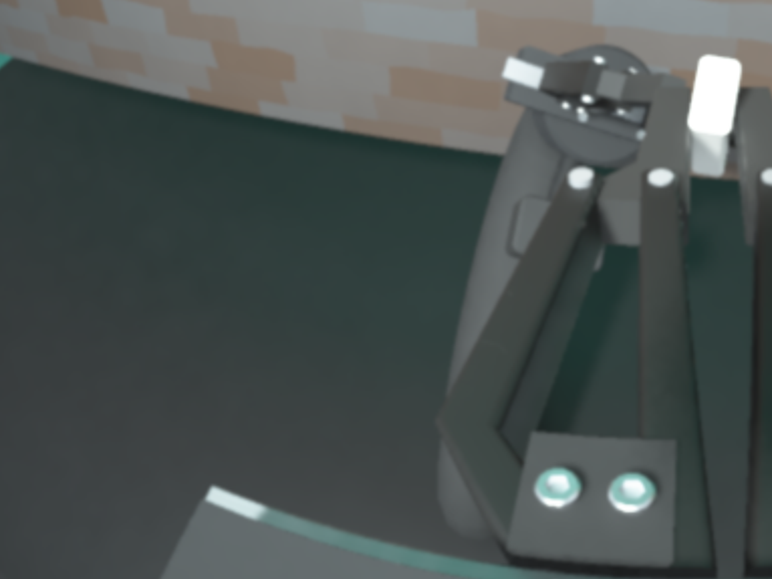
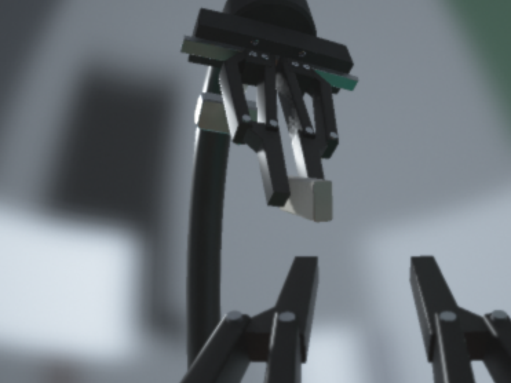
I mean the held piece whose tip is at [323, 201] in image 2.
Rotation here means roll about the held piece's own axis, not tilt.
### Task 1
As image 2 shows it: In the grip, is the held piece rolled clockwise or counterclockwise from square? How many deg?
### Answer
10° counterclockwise
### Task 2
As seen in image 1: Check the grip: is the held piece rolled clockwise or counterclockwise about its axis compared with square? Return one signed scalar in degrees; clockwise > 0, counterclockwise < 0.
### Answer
10
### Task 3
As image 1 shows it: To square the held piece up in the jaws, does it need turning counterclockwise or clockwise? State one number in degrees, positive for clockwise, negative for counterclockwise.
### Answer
-10
